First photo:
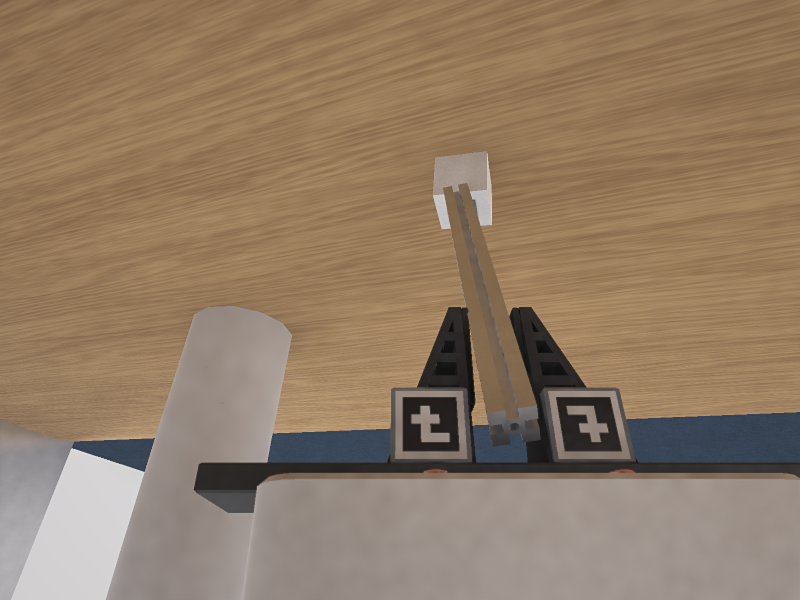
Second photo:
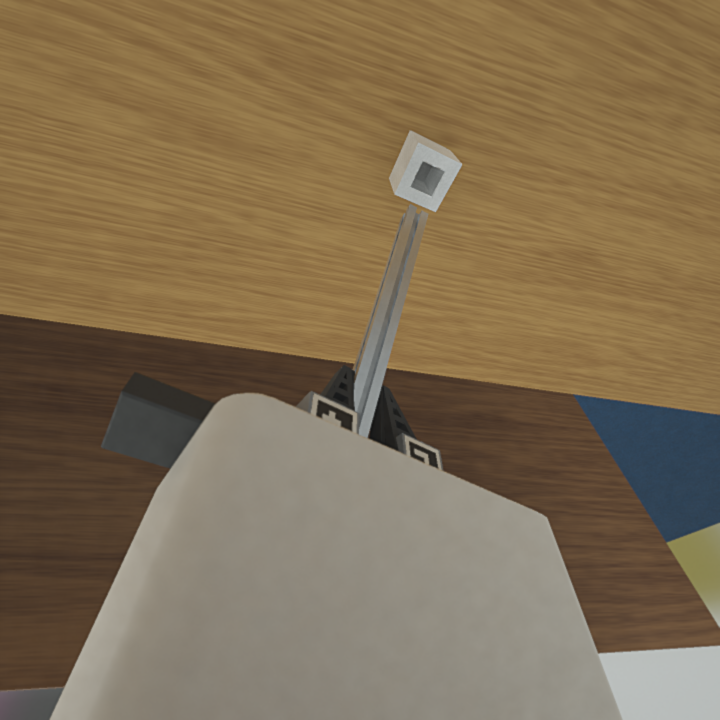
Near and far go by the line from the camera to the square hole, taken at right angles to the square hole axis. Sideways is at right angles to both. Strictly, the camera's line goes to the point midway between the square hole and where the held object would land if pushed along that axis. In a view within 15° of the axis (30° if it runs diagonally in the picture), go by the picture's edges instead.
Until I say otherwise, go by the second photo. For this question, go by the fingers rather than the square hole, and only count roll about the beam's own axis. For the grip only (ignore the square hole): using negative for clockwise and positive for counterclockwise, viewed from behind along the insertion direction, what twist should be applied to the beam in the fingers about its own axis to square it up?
-12°
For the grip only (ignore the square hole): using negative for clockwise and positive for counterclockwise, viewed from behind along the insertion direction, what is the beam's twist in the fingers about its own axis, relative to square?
12°
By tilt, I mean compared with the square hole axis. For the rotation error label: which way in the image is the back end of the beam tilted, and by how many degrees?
Left, 26°
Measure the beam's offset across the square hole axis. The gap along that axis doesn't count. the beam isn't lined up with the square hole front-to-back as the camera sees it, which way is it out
back, away from the camera
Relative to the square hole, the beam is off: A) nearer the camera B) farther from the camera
B
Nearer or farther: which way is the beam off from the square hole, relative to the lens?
Farther
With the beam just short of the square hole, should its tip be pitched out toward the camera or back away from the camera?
Back away from the camera
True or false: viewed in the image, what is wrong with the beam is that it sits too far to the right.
False
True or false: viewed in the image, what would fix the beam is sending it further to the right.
True
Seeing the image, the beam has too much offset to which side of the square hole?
The left
